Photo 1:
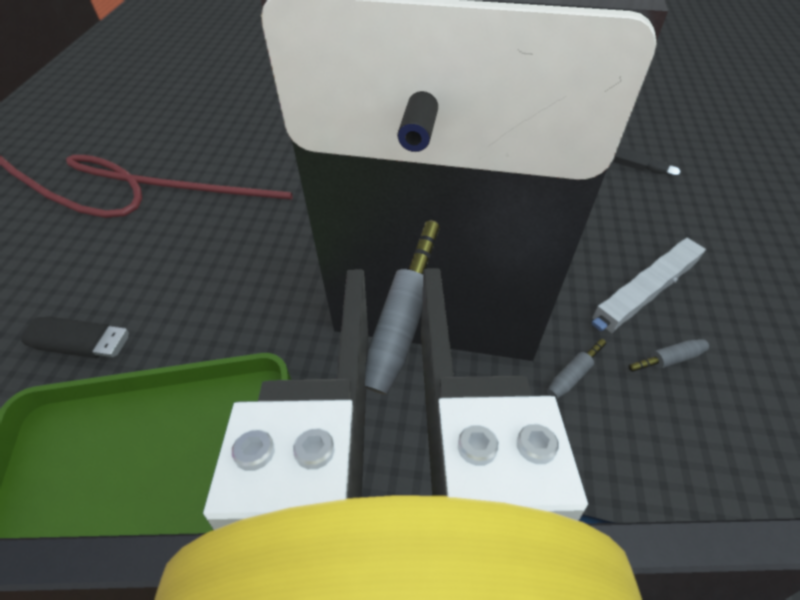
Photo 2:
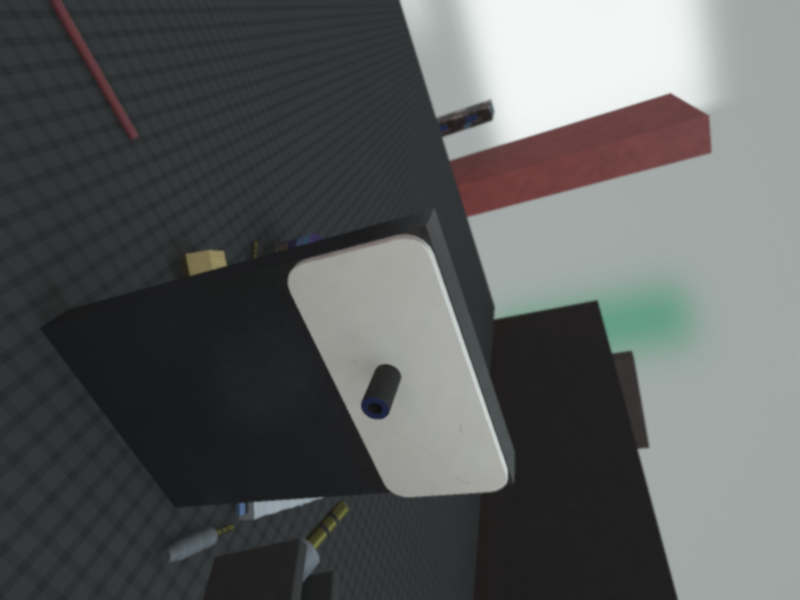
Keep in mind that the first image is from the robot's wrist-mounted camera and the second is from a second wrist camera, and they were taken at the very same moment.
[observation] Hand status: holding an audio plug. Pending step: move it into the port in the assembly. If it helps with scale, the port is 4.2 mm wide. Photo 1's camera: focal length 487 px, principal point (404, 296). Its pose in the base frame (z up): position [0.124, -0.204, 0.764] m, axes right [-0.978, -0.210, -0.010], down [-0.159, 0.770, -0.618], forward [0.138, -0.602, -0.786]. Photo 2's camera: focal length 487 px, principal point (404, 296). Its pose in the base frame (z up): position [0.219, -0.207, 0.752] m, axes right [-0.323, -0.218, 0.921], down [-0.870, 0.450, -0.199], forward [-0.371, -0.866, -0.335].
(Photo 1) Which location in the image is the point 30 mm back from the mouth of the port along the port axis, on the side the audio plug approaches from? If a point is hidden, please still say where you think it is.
(389, 220)
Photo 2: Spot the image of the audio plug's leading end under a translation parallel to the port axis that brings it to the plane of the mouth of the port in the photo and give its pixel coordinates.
(370, 433)
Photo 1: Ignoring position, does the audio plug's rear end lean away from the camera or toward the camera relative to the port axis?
Away
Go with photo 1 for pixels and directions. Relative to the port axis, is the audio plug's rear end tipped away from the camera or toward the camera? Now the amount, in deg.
Away, 19 deg
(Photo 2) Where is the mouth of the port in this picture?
(374, 408)
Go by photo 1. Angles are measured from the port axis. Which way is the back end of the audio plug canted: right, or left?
It's canted left.
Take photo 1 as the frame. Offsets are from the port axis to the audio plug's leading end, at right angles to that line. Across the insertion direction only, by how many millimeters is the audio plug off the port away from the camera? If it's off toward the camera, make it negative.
+3.1 mm
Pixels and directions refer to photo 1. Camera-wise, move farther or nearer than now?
Nearer
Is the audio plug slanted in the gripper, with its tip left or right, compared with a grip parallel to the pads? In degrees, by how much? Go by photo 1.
Right, 20 deg
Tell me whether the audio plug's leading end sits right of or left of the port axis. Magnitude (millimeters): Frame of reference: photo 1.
Right, 9.5 mm
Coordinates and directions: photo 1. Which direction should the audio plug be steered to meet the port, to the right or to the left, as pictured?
It should be steered to the left.
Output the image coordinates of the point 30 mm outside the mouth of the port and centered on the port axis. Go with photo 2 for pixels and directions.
(340, 498)
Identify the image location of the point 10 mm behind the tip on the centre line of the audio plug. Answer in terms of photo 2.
(317, 536)
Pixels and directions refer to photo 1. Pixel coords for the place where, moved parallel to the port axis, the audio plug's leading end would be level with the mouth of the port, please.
(447, 157)
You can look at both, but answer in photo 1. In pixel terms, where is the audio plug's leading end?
(433, 223)
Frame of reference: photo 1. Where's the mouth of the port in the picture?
(413, 138)
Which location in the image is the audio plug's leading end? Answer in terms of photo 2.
(344, 505)
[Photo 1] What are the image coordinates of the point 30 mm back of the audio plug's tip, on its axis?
(389, 347)
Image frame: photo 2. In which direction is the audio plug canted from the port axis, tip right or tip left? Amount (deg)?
Right, 19 deg
